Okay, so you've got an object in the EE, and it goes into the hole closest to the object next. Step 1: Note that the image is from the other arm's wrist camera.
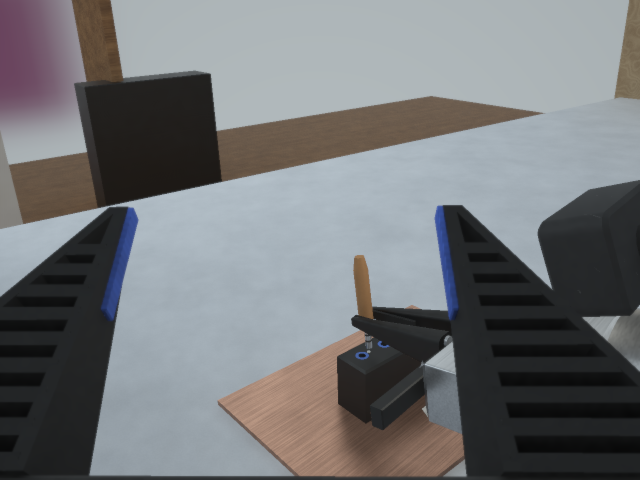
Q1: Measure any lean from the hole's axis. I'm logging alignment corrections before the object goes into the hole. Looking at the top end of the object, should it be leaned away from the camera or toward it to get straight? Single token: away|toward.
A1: toward
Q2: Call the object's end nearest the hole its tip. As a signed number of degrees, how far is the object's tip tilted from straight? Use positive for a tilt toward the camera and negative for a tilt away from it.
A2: +4.2°
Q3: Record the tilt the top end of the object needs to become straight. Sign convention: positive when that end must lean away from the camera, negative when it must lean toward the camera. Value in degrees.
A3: -4.2°
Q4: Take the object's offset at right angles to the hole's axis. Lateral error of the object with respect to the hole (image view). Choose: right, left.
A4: Right
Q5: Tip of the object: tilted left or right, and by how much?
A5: Right by 5.4°
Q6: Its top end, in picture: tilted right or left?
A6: left
